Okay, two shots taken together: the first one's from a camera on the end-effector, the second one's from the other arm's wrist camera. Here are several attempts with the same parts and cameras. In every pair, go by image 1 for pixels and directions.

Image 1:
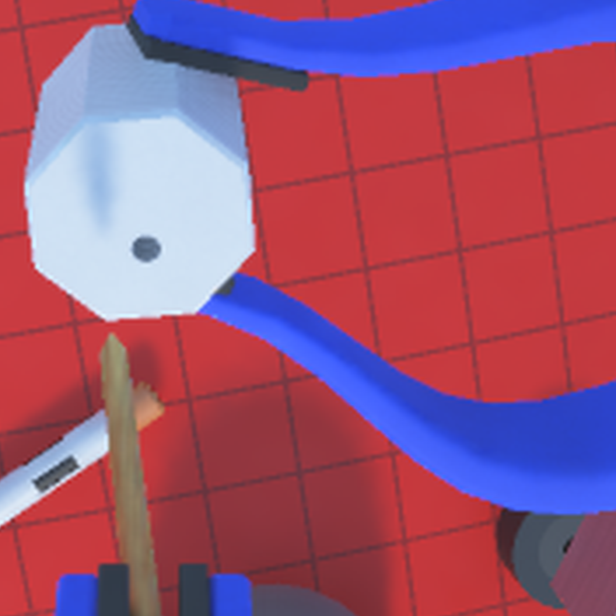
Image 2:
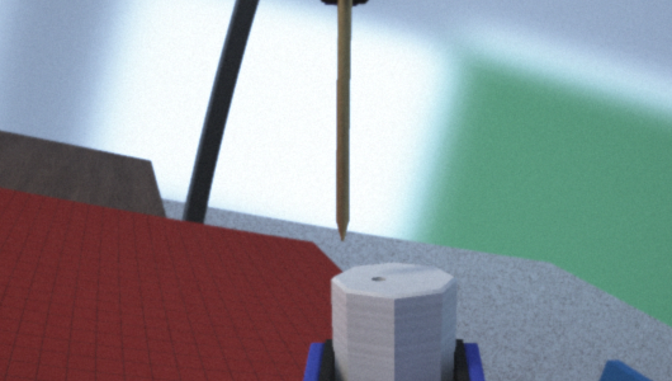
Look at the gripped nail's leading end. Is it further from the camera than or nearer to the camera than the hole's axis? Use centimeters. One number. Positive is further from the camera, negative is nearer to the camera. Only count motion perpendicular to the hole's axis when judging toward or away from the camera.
0.66
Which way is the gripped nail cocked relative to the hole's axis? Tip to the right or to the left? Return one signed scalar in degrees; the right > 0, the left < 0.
-4
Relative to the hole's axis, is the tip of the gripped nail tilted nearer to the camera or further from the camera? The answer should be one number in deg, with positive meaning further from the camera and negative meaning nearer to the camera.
0
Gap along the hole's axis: 0.74 cm

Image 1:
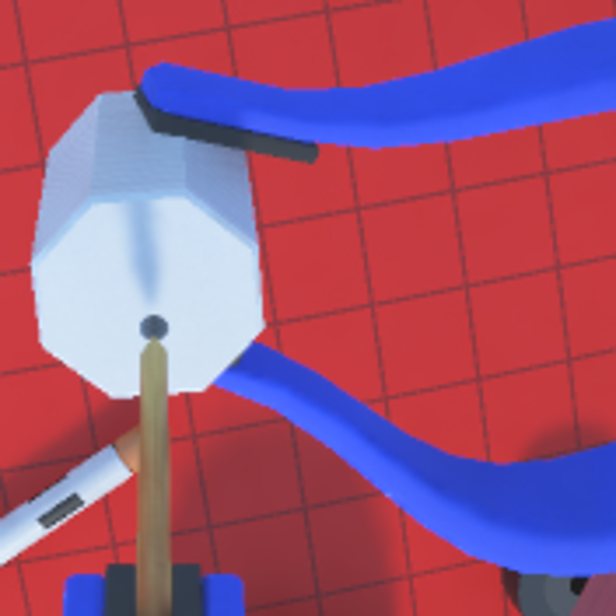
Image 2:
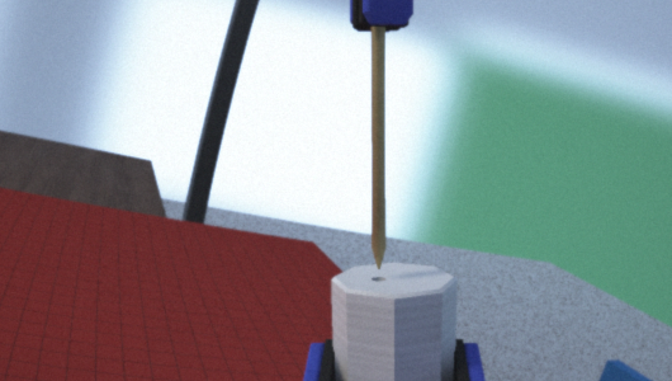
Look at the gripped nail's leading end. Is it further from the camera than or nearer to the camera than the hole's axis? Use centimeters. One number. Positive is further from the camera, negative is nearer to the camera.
0.00
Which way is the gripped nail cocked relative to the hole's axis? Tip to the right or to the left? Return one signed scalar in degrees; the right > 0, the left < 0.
0
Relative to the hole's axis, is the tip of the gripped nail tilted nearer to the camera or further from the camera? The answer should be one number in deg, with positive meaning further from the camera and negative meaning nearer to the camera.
0
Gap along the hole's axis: 0.20 cm

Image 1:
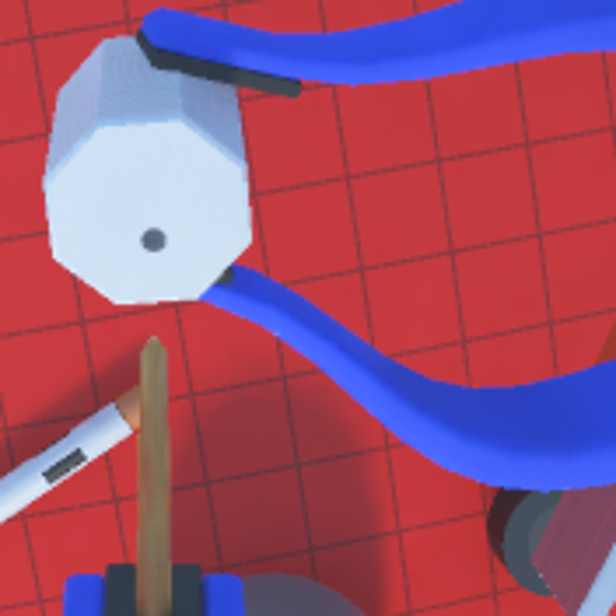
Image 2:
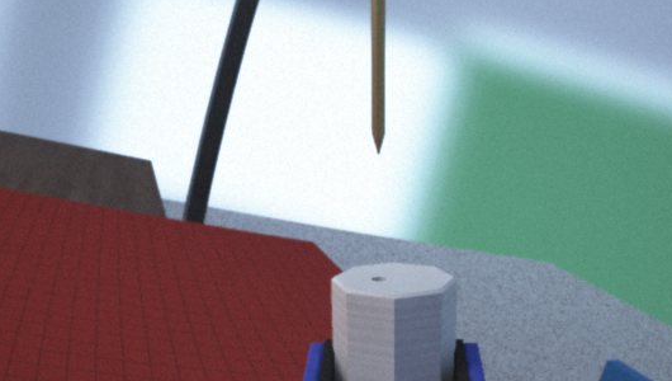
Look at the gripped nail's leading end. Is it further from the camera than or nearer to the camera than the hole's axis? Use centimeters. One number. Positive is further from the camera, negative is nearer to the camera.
0.00
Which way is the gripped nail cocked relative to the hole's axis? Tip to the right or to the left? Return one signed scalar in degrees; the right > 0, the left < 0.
0
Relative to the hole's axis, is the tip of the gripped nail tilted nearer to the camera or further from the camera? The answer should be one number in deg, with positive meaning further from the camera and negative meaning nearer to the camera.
0
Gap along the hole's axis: 2.47 cm
